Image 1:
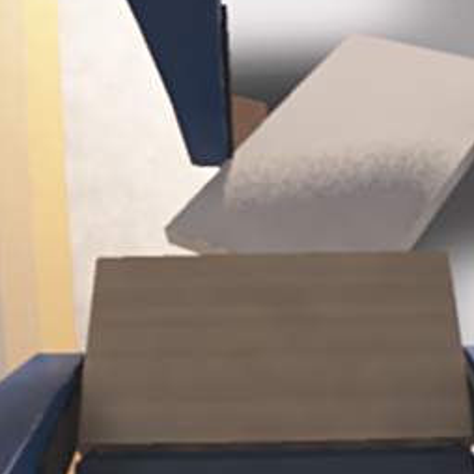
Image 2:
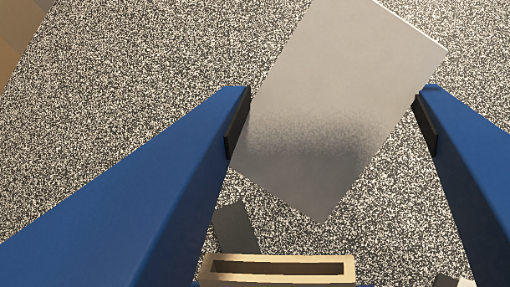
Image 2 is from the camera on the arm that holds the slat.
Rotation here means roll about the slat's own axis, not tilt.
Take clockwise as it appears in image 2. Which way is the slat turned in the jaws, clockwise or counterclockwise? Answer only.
Clockwise

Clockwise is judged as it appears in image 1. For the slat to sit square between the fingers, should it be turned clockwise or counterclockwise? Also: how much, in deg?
9 degrees clockwise

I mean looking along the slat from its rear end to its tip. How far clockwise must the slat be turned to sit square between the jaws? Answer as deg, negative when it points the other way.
-9

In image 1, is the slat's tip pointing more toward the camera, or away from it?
Toward

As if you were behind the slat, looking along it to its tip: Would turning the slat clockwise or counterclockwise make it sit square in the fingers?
Counterclockwise
